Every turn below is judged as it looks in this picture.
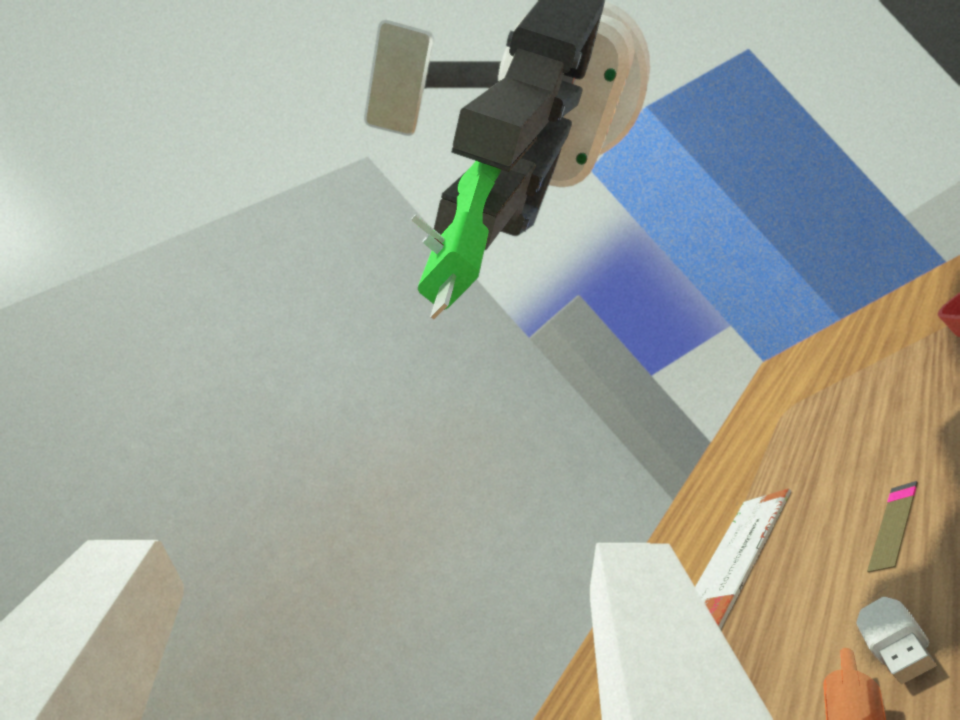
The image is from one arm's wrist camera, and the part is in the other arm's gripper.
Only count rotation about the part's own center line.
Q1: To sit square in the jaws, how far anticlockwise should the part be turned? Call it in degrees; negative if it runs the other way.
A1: +27
